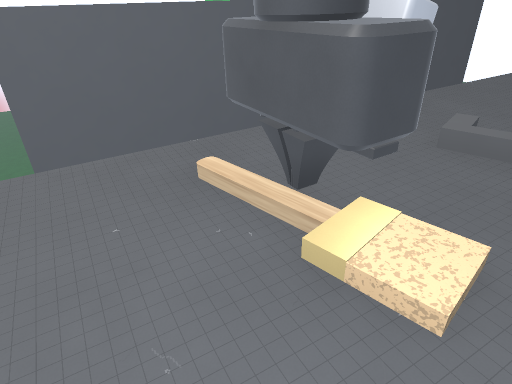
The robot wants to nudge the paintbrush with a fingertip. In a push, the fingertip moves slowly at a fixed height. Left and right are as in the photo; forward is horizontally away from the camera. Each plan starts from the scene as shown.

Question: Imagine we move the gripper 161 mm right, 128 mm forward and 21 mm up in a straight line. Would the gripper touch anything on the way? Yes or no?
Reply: No

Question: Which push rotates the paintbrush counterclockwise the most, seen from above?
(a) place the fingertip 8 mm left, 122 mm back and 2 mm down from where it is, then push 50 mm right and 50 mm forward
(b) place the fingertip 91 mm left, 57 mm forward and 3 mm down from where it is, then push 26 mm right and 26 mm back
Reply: (a)

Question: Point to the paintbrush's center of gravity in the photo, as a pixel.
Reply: [331, 224]

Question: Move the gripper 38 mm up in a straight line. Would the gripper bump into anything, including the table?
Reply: No.

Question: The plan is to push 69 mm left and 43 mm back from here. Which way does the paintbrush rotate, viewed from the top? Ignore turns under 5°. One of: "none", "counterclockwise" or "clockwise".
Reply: counterclockwise

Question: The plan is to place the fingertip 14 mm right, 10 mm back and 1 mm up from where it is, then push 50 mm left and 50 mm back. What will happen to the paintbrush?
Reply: It slides, and turns counterclockwise by about 40° (seen from above).

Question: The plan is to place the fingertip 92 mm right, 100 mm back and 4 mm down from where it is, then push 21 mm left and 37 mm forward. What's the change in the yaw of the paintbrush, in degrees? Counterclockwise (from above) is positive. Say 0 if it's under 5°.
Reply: 8

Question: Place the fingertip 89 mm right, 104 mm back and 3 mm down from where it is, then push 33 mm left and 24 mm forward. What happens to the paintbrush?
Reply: It slides along with almost no turn.

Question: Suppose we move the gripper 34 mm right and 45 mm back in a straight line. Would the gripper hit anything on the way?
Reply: Yes

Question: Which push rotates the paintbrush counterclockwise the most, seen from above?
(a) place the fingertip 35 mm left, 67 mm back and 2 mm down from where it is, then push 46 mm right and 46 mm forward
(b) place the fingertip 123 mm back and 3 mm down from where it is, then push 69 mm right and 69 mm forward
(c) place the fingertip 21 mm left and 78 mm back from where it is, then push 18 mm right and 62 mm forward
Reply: (b)
